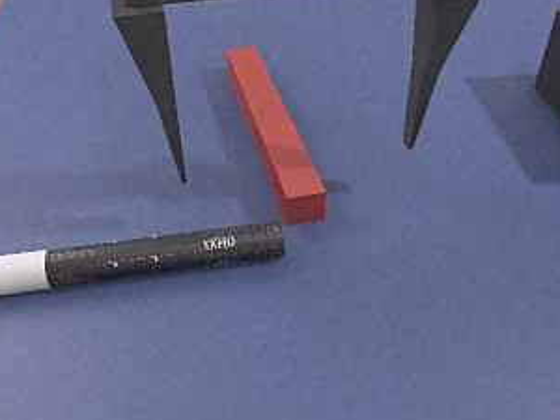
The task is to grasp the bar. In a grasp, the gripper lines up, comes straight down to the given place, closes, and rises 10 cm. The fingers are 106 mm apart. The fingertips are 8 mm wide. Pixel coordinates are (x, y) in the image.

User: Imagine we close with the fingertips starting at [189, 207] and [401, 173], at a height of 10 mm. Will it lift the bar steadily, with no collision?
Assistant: Yes.
